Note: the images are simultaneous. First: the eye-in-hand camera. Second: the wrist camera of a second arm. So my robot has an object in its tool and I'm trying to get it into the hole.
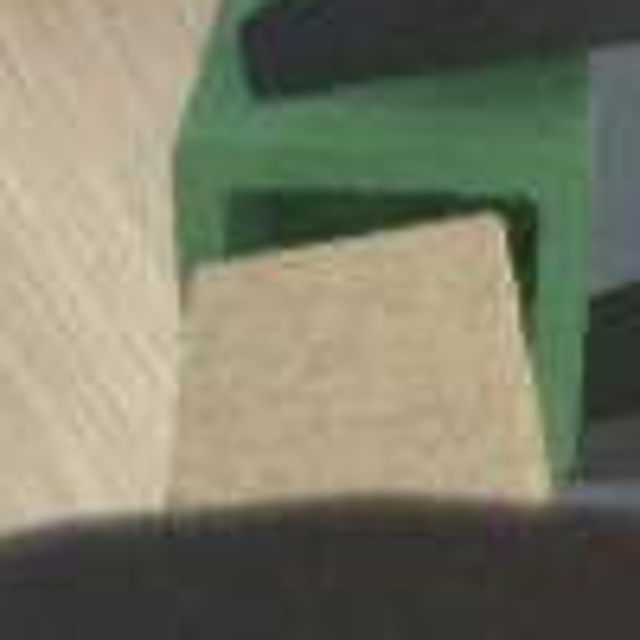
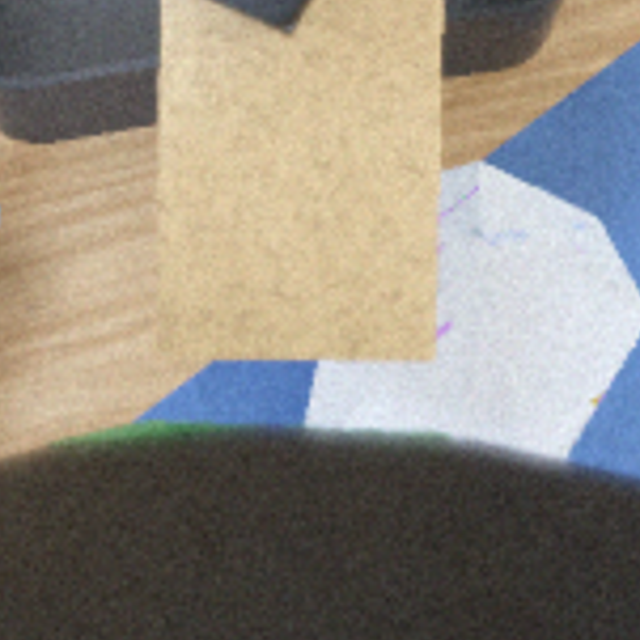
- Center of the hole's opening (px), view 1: [381, 321]
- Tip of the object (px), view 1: [374, 366]
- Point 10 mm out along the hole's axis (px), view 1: [373, 389]
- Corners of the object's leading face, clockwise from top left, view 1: [186, 269], [500, 212], [547, 455], [261, 503]
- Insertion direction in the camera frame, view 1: [0.06, -0.61, 0.79]
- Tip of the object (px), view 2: [291, 346]
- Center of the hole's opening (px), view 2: [268, 438]
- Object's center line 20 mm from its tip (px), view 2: [295, 151]
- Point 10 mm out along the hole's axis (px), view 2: [270, 341]
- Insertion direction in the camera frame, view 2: [-0.03, 1.00, -0.01]
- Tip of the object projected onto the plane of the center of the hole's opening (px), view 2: [289, 439]
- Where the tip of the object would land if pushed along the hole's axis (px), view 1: [381, 301]
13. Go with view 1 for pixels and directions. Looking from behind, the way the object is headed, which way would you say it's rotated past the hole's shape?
Counterclockwise.
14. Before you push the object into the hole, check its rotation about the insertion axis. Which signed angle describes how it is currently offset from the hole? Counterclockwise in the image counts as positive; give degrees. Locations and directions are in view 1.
+11°
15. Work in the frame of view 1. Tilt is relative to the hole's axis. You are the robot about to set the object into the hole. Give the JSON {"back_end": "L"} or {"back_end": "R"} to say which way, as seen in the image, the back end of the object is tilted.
{"back_end": "R"}
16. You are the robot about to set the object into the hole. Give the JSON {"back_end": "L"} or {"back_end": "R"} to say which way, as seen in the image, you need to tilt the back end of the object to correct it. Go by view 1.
{"back_end": "L"}
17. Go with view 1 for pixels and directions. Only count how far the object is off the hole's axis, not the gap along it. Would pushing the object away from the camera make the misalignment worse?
No
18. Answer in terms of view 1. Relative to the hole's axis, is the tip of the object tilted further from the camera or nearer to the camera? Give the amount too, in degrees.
1° further
